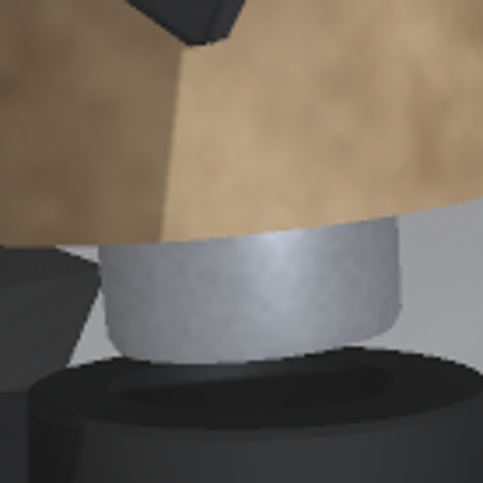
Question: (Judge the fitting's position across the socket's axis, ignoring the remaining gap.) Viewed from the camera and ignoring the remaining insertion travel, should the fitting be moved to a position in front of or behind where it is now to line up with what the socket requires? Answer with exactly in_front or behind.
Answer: behind

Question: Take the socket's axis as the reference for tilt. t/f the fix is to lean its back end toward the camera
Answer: false

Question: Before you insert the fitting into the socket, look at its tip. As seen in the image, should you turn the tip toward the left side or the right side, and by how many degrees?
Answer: The left side, 4 degrees

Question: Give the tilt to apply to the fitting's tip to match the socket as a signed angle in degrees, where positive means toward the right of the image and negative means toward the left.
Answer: -4°
